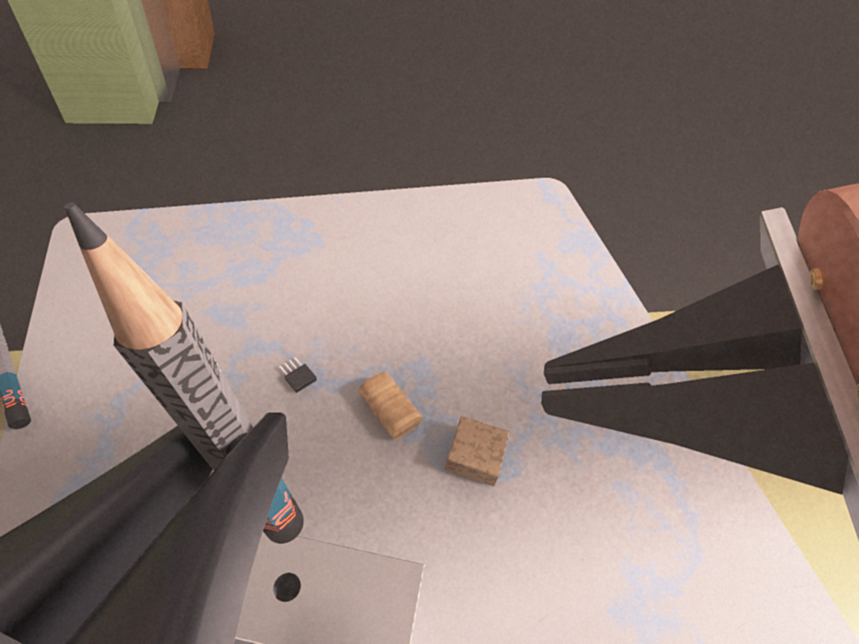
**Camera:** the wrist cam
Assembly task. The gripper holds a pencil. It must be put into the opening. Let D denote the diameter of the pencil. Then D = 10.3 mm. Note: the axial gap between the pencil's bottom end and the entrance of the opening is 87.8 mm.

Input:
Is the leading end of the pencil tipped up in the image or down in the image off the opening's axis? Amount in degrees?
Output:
0.3° up
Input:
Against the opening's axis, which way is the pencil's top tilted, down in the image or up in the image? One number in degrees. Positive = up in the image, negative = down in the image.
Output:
-0.3
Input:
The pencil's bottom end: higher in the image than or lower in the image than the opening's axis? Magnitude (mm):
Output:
3.2 mm lower
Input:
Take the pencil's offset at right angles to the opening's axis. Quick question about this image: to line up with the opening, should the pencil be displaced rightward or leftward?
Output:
It should be displaced leftward.
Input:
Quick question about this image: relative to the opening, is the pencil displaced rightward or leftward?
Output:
It's displaced rightward.
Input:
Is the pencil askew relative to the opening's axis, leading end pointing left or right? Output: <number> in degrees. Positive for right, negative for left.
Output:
6.0
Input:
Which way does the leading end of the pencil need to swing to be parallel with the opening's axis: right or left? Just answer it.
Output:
left
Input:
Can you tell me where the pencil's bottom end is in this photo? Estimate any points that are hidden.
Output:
(285, 524)
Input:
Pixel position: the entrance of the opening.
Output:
(287, 587)
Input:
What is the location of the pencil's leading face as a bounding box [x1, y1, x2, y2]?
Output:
[269, 509, 300, 540]
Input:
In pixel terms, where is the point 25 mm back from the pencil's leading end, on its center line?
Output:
(261, 490)
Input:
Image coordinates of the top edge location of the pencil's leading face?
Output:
(287, 509)
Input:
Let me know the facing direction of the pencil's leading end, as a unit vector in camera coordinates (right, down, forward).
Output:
[0.00, 0.62, 0.78]
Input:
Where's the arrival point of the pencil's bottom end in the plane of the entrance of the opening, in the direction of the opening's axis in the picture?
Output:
(309, 596)
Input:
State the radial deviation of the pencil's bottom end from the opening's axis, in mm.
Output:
9.8
